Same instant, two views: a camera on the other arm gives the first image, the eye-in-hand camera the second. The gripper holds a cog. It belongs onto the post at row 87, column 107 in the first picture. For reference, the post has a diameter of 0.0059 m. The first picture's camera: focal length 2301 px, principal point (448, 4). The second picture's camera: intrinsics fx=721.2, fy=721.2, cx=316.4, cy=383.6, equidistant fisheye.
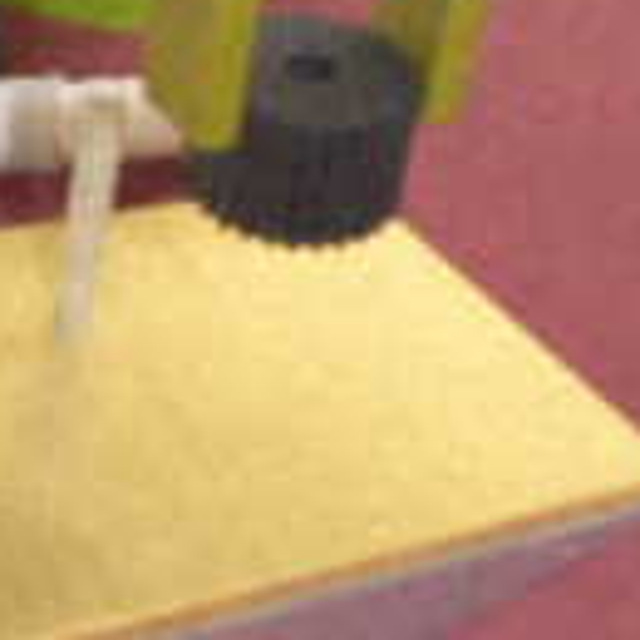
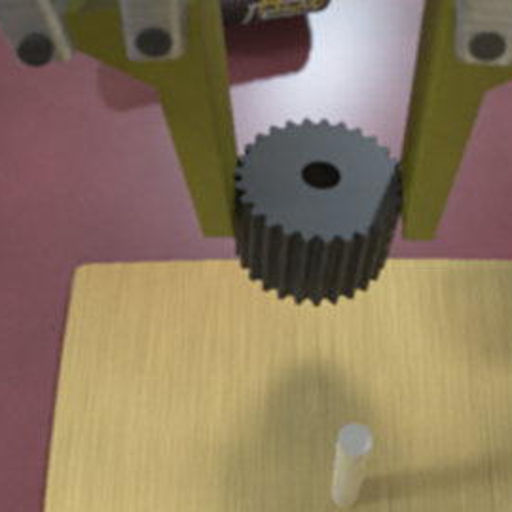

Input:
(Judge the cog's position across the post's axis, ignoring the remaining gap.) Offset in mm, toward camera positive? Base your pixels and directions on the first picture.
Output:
27.5 mm
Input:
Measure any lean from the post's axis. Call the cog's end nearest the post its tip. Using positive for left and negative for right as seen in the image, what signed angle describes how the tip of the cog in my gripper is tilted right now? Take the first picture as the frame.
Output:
-2°
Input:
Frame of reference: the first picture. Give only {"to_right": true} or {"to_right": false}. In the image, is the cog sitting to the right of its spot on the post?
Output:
{"to_right": true}
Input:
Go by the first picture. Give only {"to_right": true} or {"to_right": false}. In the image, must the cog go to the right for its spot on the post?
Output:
{"to_right": false}
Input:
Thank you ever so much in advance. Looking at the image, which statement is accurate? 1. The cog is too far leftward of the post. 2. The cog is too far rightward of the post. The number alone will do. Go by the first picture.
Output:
2
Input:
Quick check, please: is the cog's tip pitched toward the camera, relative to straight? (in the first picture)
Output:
No
